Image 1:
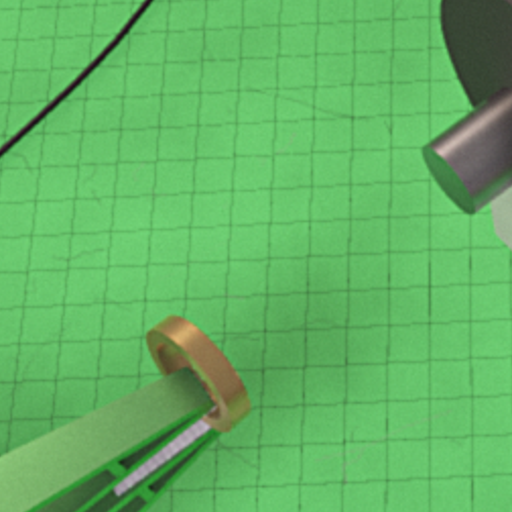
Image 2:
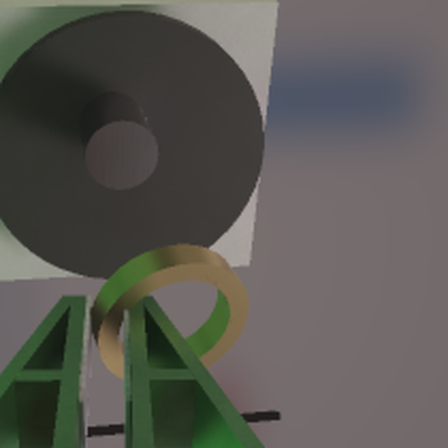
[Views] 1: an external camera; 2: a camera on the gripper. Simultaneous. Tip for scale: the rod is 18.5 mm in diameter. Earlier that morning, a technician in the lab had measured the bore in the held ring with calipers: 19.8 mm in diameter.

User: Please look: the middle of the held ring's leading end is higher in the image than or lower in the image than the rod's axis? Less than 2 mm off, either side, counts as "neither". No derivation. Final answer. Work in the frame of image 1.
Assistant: neither
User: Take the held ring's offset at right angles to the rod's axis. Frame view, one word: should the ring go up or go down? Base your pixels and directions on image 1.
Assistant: up
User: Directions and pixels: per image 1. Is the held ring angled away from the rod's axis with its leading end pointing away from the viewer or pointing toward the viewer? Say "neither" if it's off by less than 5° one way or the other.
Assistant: Away
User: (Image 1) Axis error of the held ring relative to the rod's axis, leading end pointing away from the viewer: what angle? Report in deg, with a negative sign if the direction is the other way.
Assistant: 11
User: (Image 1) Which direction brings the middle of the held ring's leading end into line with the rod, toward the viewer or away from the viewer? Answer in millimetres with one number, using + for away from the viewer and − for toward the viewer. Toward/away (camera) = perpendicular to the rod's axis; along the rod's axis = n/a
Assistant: 0
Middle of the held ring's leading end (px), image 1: [208, 365]
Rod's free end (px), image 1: [448, 180]
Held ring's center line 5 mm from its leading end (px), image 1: [190, 380]
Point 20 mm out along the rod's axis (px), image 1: [375, 235]
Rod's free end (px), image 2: [121, 156]
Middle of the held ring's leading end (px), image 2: [164, 306]
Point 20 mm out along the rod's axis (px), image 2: [133, 190]
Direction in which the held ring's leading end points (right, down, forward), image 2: [-0.29, -0.56, 0.77]
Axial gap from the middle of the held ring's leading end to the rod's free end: 65 mm
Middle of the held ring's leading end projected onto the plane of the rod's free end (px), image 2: [119, 158]
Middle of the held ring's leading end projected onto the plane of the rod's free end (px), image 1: [450, 184]
